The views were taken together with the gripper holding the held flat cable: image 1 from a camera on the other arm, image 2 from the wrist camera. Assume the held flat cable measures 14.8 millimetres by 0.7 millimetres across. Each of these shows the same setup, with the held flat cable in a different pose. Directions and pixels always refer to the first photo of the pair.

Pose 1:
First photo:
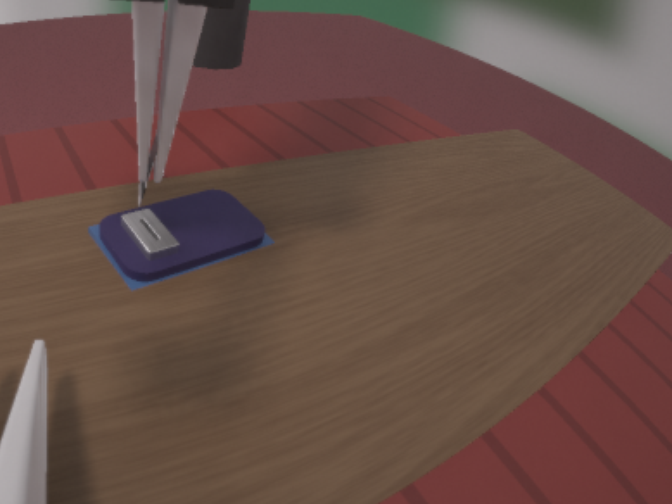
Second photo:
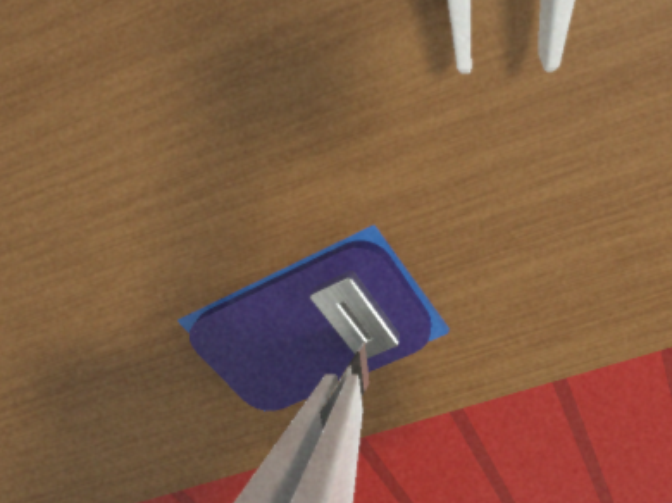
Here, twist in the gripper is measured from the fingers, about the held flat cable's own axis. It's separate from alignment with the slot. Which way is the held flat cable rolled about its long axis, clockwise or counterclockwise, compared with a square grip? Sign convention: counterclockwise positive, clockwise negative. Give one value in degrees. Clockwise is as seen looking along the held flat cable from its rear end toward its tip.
0

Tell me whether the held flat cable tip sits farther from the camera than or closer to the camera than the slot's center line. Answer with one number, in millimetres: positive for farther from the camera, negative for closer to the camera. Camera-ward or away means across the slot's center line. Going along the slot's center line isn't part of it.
+5

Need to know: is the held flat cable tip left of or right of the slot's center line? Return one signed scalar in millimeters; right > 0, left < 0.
-5

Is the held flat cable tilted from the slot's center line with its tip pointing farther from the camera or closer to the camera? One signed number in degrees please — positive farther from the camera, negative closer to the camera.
+1

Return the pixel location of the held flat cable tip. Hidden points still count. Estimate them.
(139, 196)

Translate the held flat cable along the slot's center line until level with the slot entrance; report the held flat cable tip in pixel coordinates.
(138, 221)

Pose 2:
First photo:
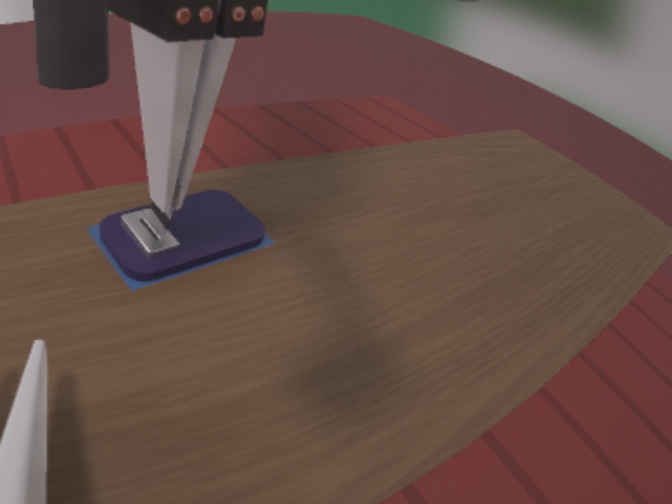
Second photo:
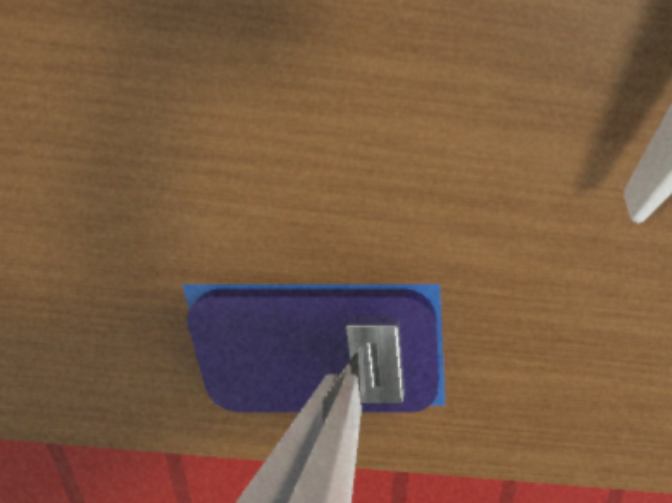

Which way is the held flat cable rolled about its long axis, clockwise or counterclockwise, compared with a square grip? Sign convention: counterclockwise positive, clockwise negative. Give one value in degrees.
-1

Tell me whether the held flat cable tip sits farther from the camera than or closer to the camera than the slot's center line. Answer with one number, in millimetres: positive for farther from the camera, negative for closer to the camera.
+1

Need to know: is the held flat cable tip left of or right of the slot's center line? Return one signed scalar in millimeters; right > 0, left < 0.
+3

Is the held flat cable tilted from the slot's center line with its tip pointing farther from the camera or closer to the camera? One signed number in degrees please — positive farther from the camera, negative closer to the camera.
+3

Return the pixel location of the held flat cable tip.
(156, 225)

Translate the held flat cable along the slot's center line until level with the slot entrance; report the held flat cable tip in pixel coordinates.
(156, 227)

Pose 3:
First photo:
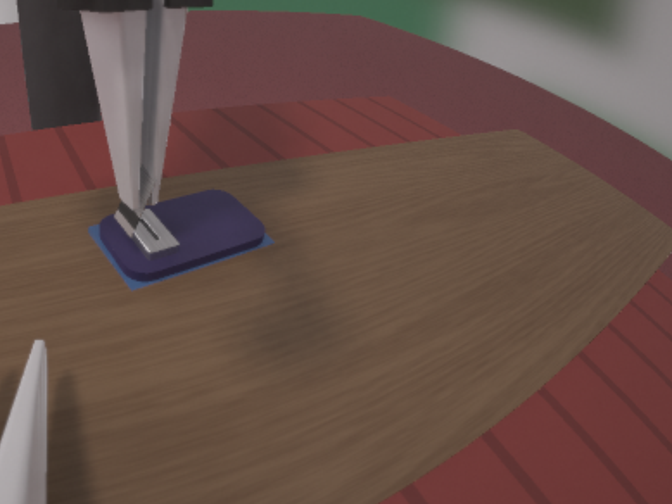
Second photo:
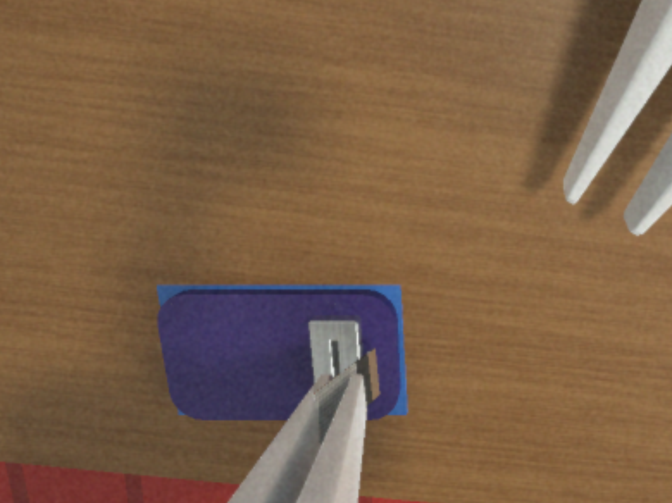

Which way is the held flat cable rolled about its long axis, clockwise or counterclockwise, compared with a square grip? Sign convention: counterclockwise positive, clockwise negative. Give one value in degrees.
+3

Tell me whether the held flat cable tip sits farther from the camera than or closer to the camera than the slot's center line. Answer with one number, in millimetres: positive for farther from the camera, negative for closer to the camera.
-7

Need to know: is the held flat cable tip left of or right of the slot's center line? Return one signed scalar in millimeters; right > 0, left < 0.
-12

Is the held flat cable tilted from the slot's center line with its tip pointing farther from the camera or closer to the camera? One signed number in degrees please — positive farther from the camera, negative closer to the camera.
-8

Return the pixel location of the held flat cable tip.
(122, 226)

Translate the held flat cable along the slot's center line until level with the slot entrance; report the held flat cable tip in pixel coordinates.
(122, 238)

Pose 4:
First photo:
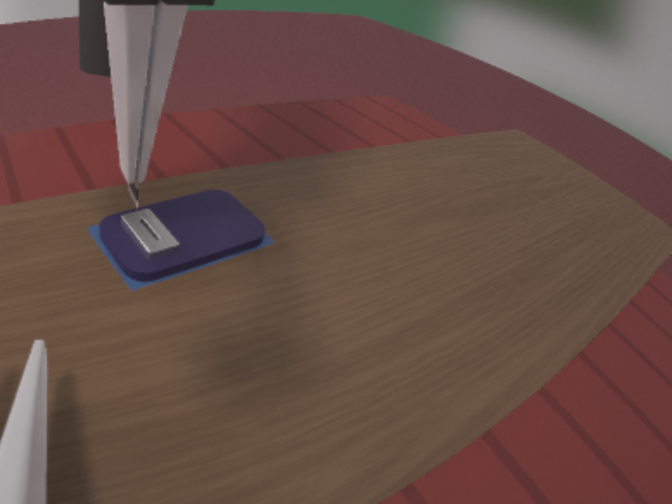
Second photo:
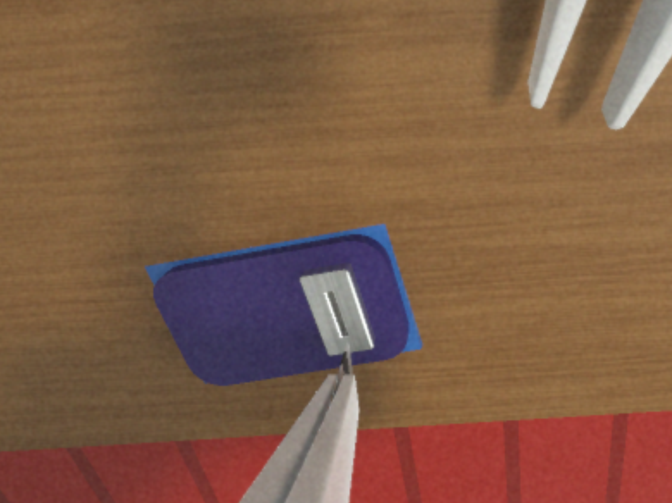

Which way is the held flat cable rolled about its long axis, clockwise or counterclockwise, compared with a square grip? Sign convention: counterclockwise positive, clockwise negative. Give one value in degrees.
0

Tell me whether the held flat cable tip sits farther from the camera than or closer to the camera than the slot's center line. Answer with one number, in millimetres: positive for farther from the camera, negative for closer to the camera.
+9

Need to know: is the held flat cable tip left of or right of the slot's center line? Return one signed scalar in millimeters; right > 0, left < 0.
-8

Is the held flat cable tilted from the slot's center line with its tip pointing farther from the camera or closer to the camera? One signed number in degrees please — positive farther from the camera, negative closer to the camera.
+1

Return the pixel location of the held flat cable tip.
(133, 198)

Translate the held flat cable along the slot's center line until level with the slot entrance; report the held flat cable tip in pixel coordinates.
(132, 216)

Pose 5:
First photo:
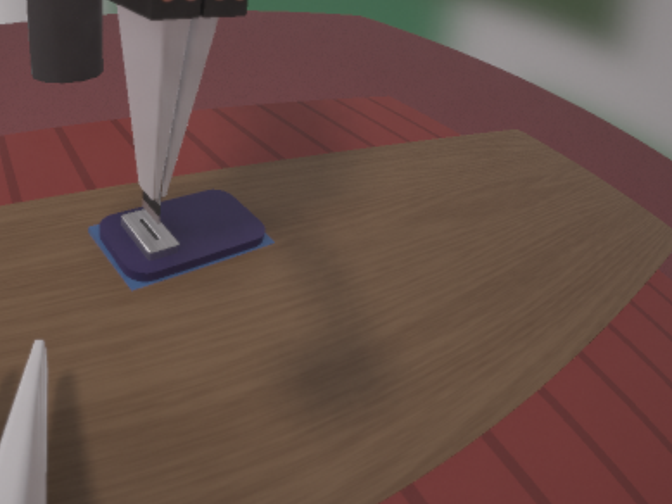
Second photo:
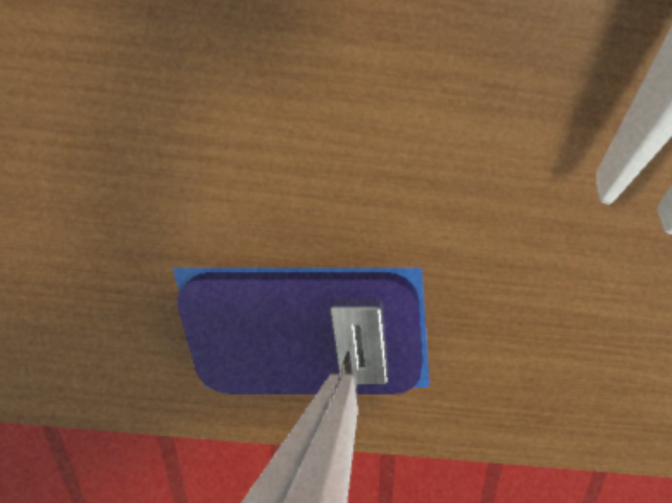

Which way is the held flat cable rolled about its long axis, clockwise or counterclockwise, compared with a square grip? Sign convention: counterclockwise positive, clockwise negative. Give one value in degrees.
0

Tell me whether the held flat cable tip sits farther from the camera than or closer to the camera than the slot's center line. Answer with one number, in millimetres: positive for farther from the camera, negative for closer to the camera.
0

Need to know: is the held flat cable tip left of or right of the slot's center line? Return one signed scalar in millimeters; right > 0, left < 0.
0

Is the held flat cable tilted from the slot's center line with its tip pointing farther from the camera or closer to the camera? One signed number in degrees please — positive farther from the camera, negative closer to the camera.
0

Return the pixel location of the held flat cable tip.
(150, 214)

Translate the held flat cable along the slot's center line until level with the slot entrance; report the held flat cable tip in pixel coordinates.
(149, 228)

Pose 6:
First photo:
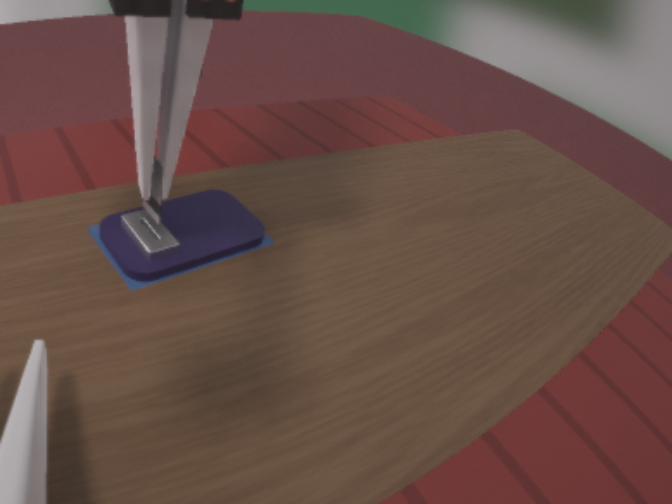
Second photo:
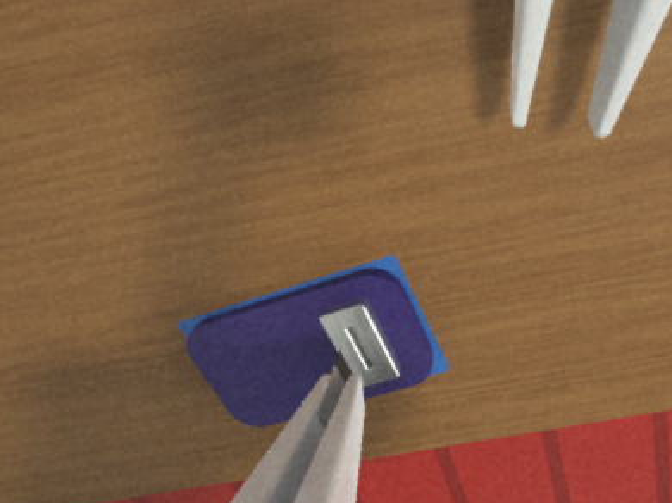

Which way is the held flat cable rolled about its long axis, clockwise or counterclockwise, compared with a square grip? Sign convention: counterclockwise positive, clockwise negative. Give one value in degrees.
+19

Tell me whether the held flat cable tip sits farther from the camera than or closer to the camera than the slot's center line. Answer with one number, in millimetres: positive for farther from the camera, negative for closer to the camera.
-1

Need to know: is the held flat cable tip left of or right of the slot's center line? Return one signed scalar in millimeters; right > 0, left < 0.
0

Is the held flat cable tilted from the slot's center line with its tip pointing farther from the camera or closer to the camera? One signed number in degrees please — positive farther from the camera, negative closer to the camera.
+1

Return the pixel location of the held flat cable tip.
(151, 214)

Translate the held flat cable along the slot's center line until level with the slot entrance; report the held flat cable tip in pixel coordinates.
(150, 229)
